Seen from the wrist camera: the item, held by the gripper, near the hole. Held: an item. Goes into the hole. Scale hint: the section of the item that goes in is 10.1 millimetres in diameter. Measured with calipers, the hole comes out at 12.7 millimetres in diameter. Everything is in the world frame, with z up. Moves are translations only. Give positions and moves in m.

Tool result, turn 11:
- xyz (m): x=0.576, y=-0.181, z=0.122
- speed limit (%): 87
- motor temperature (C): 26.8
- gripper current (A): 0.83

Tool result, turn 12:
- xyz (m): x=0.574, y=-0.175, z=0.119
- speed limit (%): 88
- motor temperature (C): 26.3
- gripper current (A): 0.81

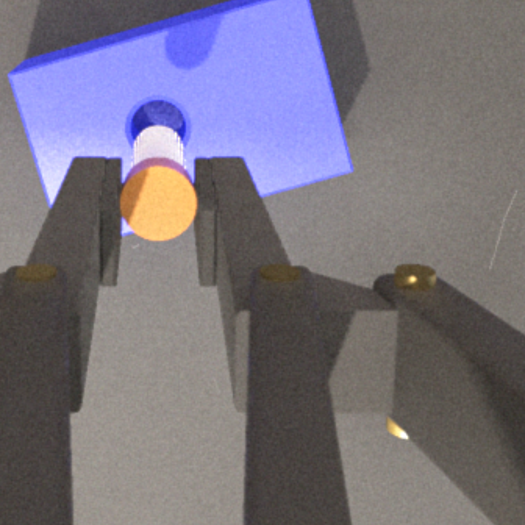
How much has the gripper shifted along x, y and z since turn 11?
x=-0.002, y=0.006, z=-0.003
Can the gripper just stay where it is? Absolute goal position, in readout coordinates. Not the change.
x=0.574, y=-0.175, z=0.119
